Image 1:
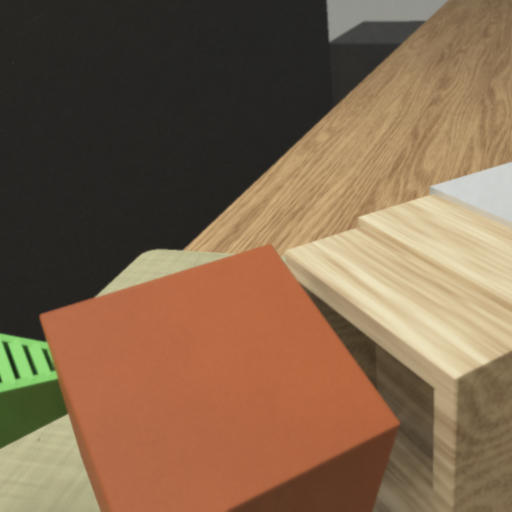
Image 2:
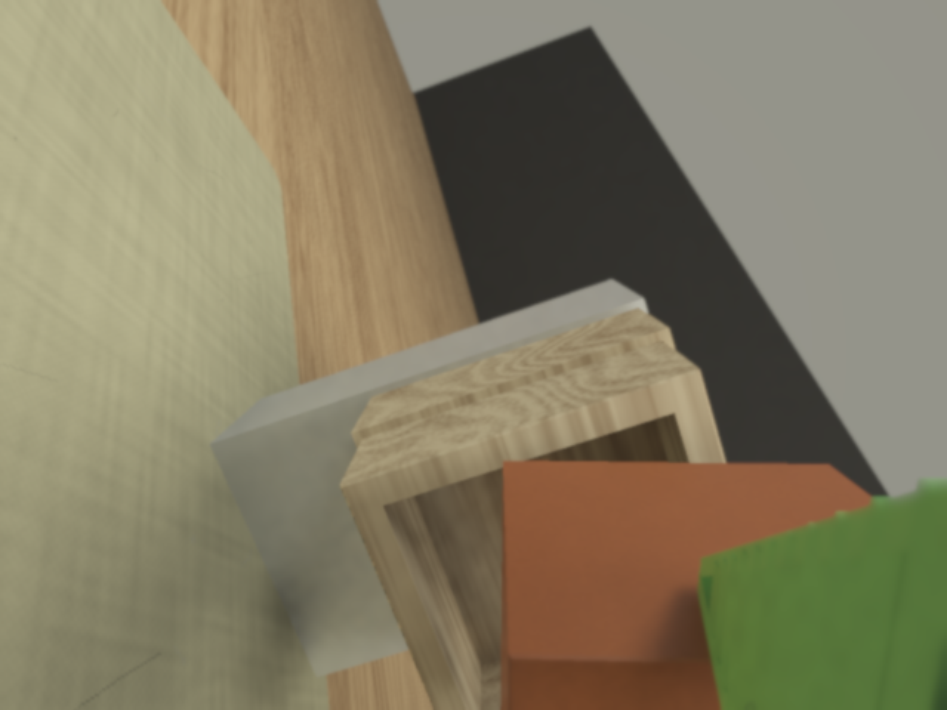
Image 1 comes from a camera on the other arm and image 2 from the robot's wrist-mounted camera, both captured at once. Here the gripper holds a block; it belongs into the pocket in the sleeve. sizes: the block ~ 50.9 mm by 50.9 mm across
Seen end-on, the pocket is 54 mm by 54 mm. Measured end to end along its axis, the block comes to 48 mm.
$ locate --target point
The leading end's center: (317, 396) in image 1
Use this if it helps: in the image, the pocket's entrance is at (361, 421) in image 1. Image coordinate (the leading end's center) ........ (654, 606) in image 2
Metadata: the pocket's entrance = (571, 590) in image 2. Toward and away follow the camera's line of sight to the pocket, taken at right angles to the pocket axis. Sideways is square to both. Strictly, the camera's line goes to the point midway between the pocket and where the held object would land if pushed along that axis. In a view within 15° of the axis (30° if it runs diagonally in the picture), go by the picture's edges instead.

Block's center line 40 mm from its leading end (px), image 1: (140, 475)
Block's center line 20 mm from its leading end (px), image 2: (689, 691)
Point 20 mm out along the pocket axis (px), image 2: (588, 663)
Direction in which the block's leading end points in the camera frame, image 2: [0.03, -0.21, 0.98]
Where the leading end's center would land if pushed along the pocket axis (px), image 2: (639, 570)
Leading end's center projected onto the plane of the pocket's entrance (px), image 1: (359, 377)
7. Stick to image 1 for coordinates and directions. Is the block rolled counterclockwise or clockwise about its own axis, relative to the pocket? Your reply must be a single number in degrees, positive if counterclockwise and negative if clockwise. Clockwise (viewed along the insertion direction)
-19
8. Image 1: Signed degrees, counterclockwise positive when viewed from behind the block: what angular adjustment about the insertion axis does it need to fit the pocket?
+19
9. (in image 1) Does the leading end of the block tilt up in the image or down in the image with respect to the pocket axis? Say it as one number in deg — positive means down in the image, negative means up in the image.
0
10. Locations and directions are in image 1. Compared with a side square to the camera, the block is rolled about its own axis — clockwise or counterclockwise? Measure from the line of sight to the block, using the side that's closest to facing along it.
Counterclockwise
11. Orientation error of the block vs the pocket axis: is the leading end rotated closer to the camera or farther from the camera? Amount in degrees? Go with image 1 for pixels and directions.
Closer, 1°
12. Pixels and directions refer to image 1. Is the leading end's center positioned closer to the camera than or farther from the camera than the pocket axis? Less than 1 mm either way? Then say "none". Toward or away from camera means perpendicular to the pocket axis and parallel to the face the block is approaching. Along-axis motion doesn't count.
Closer
